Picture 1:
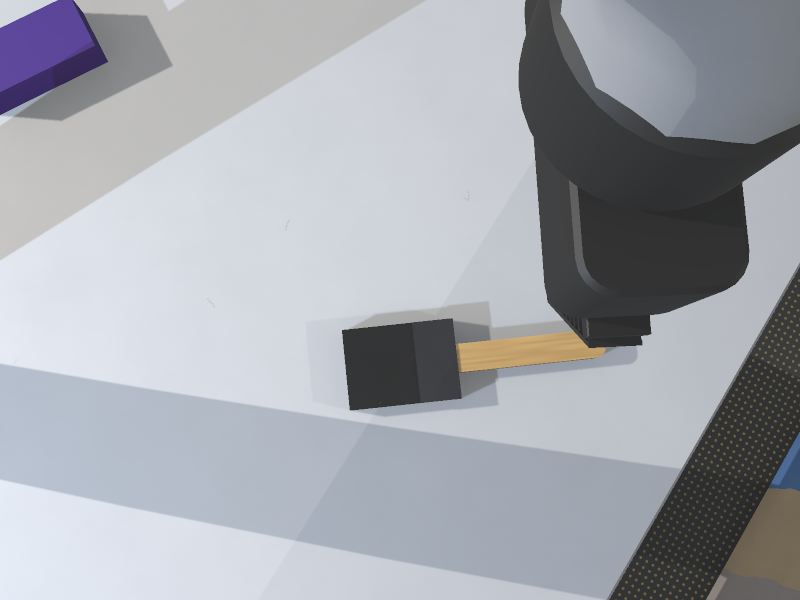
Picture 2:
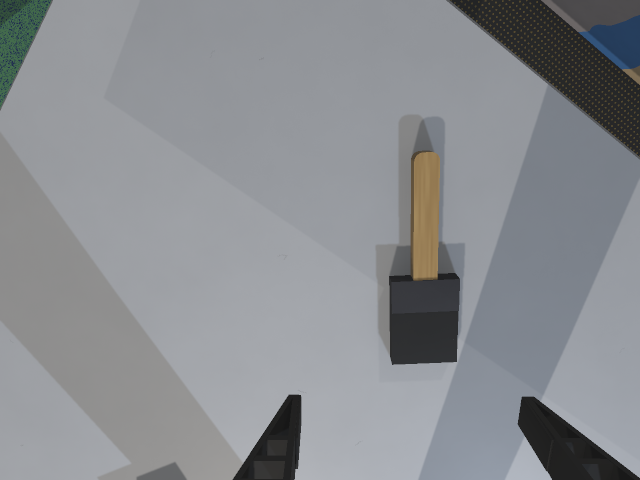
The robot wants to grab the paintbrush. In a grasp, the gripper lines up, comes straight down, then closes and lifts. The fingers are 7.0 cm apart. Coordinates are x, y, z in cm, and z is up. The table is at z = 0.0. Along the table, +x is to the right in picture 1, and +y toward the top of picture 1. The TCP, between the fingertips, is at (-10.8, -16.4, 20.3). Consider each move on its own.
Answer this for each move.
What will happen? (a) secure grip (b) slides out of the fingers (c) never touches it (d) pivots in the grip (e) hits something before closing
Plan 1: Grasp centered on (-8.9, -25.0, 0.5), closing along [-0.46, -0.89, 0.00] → e
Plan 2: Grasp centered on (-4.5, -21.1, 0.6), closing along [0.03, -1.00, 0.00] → a
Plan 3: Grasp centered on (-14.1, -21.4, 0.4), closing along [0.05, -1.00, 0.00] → a
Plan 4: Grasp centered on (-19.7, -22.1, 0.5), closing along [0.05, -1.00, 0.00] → a
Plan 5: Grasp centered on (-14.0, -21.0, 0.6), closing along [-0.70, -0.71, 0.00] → e
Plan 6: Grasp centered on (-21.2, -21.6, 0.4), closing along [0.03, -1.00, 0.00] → b
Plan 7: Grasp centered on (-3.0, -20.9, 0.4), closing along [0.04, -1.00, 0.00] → c
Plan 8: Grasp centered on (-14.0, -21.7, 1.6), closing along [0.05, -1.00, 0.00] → c
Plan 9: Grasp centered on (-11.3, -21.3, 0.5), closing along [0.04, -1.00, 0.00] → a
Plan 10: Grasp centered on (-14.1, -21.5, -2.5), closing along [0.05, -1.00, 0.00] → e
